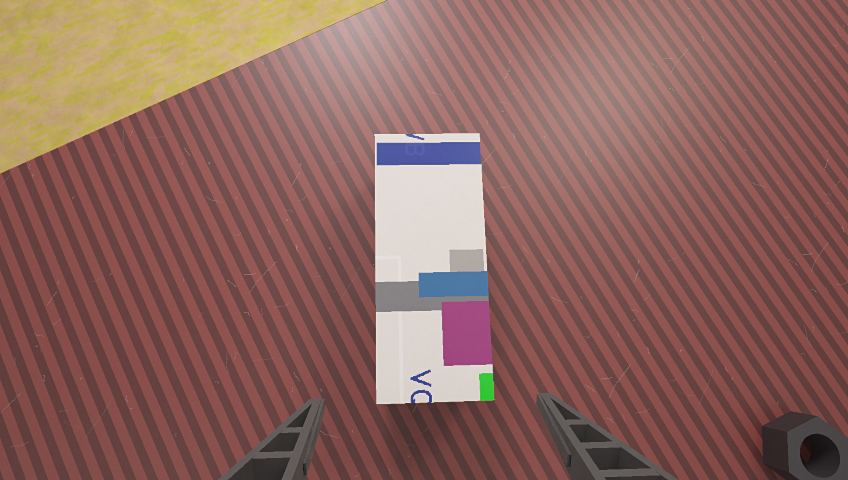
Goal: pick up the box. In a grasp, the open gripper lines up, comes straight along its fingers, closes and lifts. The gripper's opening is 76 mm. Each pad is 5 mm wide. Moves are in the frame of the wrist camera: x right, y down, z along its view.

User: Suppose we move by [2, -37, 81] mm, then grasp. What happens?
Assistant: It's held firmly, and lifts cleanly.
